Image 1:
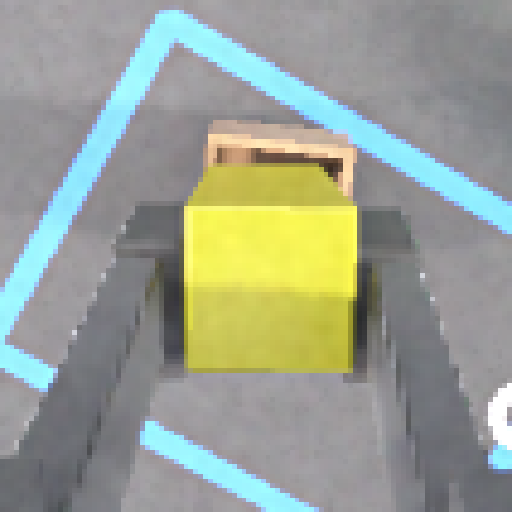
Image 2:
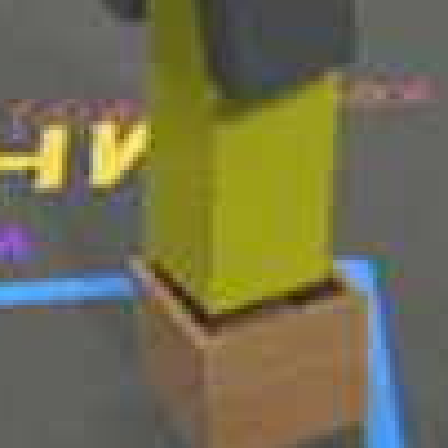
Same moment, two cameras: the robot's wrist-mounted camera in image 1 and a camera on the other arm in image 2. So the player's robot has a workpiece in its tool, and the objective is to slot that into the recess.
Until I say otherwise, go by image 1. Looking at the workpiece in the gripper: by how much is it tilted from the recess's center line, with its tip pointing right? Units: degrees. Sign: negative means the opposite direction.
-1
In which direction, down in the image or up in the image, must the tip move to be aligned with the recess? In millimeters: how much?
up, 1 mm
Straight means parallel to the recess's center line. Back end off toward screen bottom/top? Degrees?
Toward screen top, 5°
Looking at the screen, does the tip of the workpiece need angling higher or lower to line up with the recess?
Higher
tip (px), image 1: [263, 218]
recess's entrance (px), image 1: [273, 212]
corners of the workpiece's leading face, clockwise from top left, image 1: [209, 163], [319, 165], [316, 272], [208, 271]
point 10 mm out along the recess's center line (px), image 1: [273, 227]
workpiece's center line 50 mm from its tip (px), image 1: [269, 275]
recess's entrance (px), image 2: [245, 277]
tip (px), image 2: [234, 267]
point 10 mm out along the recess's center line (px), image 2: [240, 203]
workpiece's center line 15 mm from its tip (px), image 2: [238, 152]
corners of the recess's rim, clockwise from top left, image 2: [145, 264], [279, 221], [349, 292], [209, 340]
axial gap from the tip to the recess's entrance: 1 mm
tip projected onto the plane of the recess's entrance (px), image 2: [234, 274]
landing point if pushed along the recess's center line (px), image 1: [263, 217]
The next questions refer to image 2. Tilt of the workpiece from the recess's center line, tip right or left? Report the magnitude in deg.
left, 5 deg
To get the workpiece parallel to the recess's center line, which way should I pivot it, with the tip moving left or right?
right
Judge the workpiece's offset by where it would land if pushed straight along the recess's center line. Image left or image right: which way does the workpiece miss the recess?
Image left
